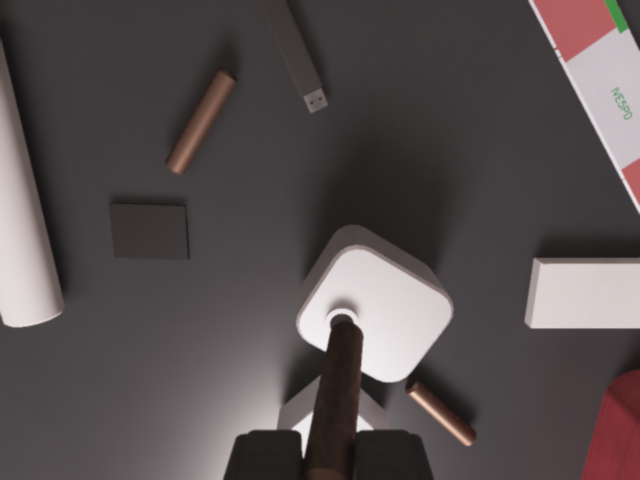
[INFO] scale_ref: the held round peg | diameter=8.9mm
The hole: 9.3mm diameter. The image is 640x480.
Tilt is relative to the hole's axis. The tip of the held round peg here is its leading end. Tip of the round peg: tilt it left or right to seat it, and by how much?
Left by 7.5°
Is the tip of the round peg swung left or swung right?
It's swung right.
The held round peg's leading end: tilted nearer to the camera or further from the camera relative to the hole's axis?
Nearer
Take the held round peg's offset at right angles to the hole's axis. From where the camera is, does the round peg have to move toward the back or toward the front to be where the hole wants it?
back
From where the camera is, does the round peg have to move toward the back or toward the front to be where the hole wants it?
back
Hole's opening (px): x=341, y=324
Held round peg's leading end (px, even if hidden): x=346, y=333
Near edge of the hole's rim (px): x=340, y=313
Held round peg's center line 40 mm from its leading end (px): x=327, y=471
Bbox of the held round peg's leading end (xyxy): [335, 322, 359, 343]
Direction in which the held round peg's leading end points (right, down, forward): [0.12, -0.37, 0.92]
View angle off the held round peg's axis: 34.9 deg
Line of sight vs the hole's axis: 28.0 deg
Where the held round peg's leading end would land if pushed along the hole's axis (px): x=341, y=273
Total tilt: 9.0 deg
